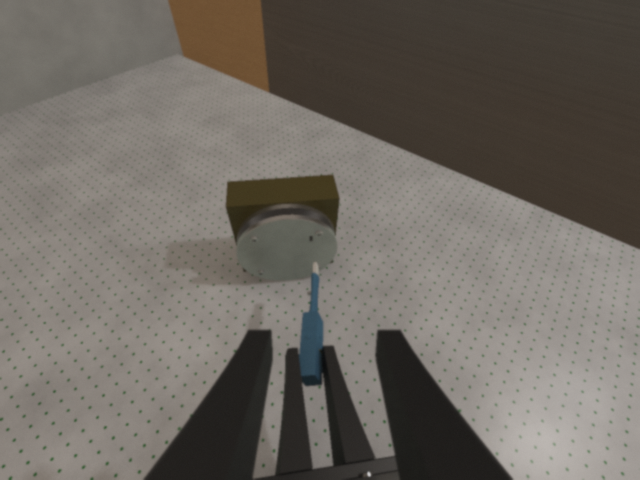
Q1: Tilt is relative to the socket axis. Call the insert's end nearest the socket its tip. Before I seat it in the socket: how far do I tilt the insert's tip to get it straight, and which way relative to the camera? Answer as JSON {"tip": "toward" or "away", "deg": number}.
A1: {"tip": "toward", "deg": 8}
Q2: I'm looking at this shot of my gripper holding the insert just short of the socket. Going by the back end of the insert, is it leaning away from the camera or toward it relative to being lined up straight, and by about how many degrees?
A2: Toward the camera, 8°
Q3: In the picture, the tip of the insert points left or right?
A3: right
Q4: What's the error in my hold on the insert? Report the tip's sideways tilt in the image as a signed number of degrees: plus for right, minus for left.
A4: 9°
